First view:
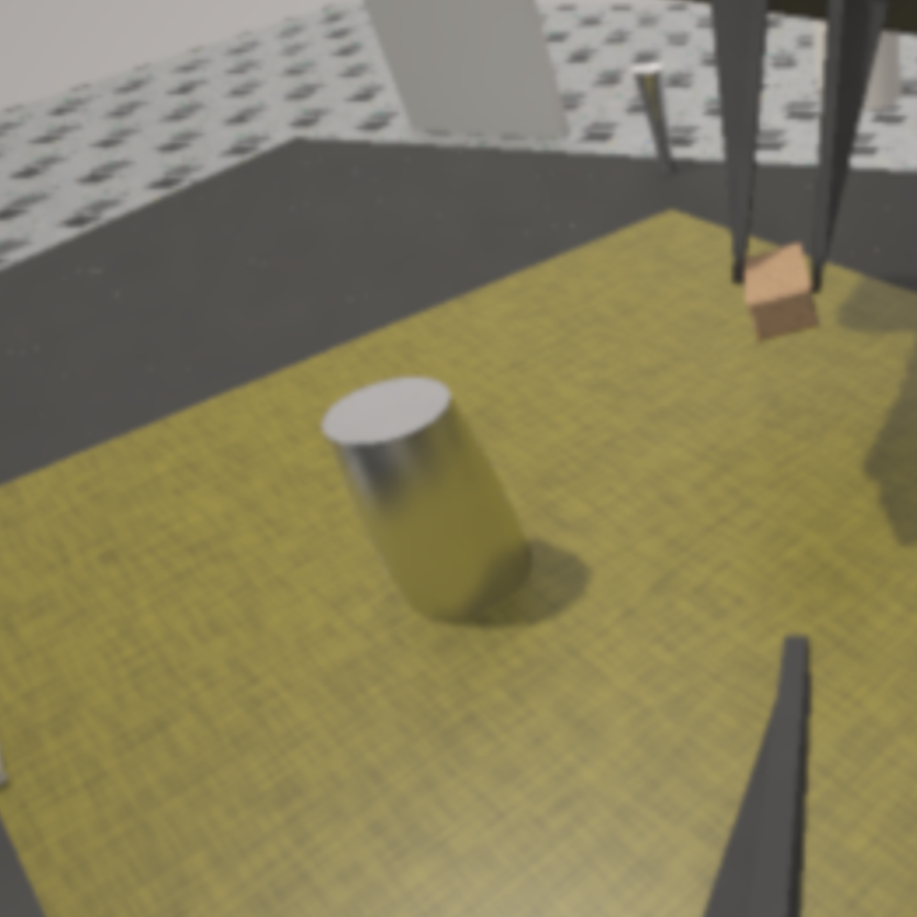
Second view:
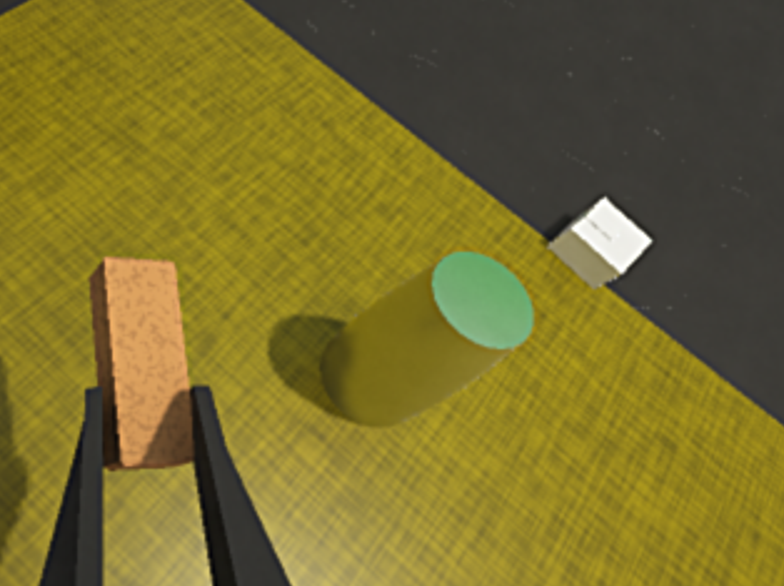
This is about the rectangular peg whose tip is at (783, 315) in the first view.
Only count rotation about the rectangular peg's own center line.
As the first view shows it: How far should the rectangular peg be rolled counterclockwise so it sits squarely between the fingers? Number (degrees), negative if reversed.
-20
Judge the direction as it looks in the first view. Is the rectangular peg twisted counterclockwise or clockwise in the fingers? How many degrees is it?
Counterclockwise, 20°
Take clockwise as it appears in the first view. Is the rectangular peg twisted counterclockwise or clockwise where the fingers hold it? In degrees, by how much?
Counterclockwise, 20°
